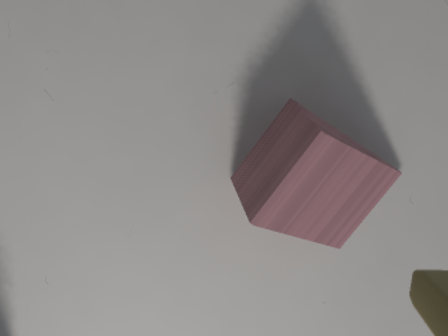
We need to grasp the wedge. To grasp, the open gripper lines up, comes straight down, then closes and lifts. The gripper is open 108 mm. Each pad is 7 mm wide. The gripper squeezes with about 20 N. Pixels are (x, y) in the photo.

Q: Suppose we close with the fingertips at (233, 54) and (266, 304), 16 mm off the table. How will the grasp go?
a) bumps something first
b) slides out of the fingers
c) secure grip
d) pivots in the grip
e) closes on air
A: b
